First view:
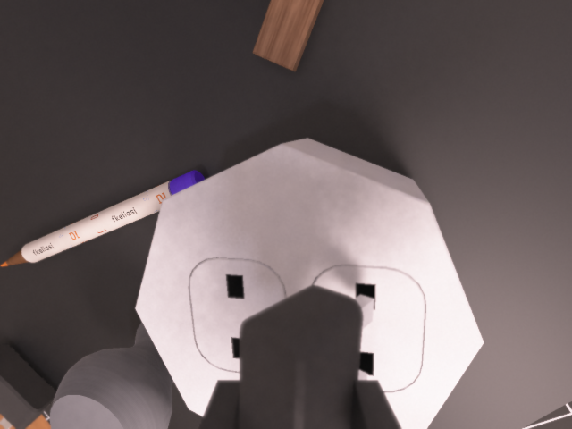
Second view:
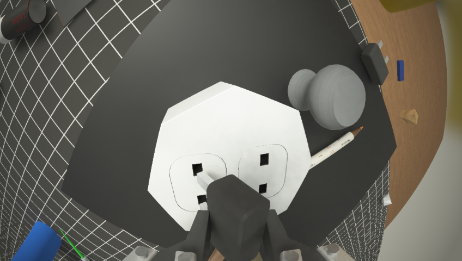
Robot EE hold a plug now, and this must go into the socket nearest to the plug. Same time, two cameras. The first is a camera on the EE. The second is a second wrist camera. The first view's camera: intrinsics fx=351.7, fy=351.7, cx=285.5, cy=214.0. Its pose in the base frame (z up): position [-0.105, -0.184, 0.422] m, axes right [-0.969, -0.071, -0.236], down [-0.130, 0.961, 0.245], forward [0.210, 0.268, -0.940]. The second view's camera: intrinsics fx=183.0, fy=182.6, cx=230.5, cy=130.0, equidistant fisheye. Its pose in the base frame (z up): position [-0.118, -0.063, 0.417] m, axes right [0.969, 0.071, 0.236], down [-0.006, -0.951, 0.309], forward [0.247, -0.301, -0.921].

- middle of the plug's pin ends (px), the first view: (364, 344)
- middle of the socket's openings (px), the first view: (364, 330)
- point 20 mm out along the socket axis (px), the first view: (362, 377)
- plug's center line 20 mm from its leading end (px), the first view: (325, 381)
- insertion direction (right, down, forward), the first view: [0.24, -0.24, 0.94]
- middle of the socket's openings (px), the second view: (200, 185)
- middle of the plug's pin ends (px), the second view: (201, 192)
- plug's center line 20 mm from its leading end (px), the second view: (222, 214)
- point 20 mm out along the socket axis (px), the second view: (203, 208)
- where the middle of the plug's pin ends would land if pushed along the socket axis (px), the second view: (200, 185)
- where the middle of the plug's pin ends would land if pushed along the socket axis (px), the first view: (364, 330)

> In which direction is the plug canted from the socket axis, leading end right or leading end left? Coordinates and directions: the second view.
left

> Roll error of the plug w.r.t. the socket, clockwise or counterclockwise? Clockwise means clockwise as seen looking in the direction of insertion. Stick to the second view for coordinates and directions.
clockwise

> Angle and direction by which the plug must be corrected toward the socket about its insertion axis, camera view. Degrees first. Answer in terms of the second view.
2.5° counterclockwise

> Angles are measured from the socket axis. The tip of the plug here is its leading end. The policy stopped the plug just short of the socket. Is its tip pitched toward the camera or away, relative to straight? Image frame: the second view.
Its tip is pitched toward the camera.

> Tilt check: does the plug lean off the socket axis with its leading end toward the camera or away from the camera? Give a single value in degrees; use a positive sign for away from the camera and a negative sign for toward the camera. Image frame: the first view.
+4.3
